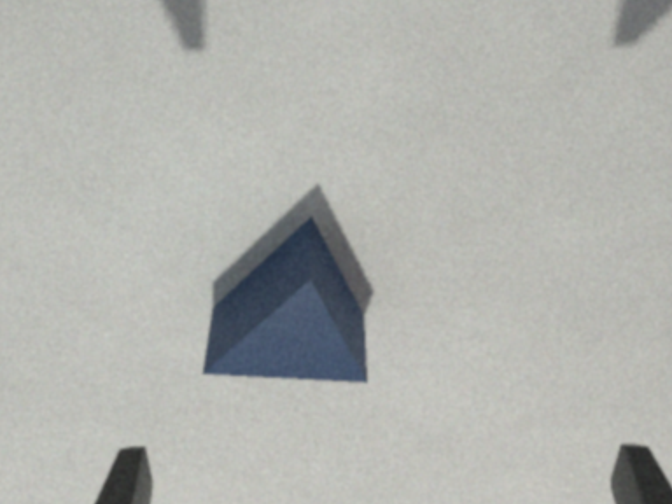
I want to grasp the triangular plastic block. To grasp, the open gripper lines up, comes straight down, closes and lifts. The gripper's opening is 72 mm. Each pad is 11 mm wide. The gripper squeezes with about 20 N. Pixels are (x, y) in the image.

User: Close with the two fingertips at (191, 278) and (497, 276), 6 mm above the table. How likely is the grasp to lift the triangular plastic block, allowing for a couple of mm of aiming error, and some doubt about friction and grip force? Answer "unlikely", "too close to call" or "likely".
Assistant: too close to call
